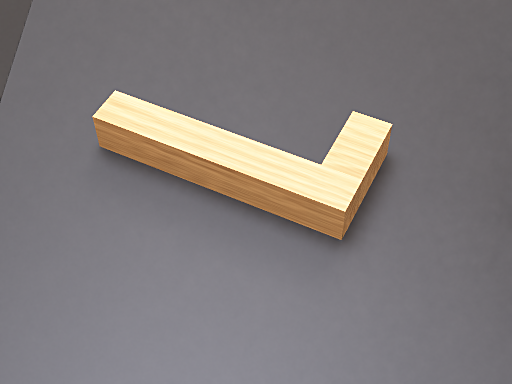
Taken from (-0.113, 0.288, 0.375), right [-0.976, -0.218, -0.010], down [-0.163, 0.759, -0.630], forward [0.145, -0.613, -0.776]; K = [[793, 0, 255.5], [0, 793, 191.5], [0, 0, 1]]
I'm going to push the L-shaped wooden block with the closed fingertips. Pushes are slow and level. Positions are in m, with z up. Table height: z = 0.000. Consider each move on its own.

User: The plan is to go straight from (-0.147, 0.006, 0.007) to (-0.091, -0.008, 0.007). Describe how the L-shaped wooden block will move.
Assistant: It slides along with almost no turn.

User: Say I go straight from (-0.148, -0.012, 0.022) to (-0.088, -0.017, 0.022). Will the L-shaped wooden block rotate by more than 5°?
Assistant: No.

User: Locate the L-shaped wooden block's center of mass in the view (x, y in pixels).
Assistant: (253, 161)

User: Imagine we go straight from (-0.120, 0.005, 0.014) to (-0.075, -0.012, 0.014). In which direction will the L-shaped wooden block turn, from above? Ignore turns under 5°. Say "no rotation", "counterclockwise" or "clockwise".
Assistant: no rotation

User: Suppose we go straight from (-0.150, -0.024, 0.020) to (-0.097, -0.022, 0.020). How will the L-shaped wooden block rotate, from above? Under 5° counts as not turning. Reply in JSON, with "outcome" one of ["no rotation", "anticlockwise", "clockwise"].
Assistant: {"outcome": "no rotation"}

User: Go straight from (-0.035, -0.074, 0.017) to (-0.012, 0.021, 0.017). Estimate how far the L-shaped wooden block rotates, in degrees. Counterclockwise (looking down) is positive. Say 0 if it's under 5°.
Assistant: 25
